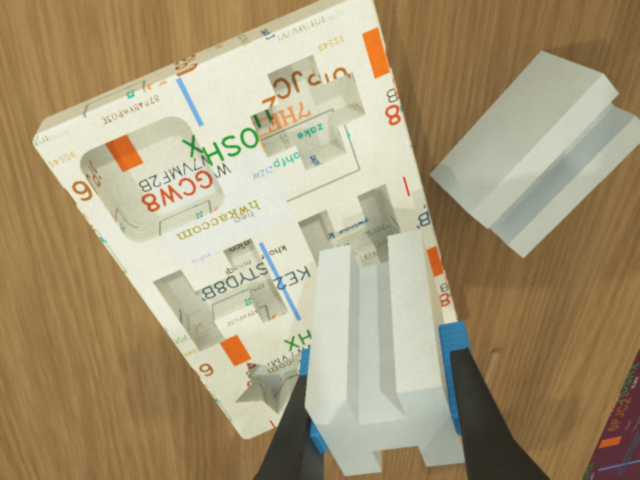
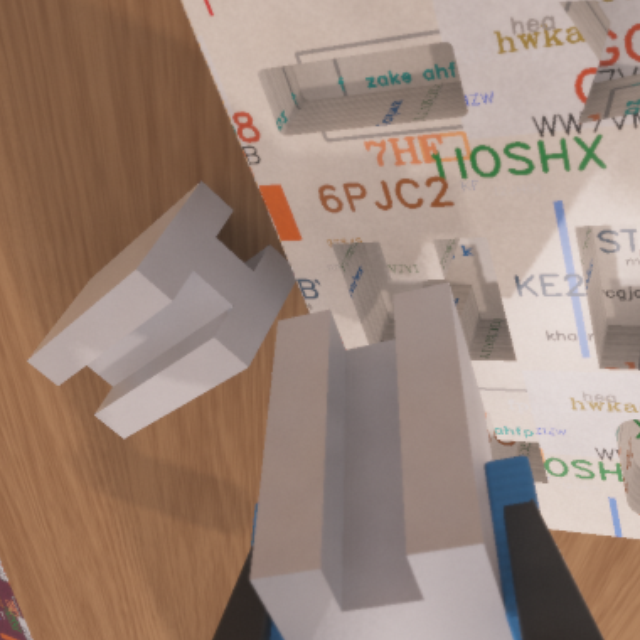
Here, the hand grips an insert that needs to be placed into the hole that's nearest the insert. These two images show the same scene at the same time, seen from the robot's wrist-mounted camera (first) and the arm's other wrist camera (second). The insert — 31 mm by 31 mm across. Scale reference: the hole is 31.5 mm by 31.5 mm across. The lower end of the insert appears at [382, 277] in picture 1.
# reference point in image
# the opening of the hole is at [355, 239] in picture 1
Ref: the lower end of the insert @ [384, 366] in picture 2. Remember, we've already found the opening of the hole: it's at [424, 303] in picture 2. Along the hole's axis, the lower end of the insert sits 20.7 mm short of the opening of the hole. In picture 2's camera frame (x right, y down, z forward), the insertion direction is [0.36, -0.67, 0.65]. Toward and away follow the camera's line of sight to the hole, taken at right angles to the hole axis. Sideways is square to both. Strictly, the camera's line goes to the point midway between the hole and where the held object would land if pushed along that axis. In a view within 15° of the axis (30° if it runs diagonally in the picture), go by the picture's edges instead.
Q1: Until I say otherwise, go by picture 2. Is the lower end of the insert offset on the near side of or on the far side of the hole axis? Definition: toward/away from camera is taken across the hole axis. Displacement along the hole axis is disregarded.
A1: Near side
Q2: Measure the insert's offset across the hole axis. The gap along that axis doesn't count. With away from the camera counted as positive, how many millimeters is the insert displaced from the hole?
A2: -1.6 mm
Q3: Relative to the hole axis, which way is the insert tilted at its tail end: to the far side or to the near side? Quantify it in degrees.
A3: Near side, 11 degrees
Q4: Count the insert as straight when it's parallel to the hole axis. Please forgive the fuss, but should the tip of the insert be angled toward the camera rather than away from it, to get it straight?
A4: Yes
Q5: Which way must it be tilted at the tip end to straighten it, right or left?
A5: right
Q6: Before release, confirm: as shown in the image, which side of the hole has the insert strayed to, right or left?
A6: Left
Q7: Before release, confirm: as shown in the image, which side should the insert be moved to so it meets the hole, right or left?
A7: Right
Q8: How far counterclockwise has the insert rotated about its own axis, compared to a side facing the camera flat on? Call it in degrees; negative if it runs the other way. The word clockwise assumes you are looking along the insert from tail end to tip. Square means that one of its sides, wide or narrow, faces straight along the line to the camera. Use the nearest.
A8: +13
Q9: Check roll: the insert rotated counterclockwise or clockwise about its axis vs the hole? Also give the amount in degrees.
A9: 0 degrees
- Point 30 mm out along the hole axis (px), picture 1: [385, 290]
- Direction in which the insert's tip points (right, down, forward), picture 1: [0.06, -0.62, 0.78]
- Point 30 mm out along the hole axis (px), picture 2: [380, 413]
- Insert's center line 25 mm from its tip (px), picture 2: [387, 467]
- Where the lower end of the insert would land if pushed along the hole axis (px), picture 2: [414, 292]
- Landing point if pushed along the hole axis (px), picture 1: [361, 243]
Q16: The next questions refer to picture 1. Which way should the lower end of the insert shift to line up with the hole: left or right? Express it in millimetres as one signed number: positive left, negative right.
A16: +1.0
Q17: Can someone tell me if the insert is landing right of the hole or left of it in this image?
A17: It's landing right of it.
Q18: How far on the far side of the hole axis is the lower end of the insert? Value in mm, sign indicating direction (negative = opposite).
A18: +2.9
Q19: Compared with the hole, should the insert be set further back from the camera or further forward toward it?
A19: Further forward
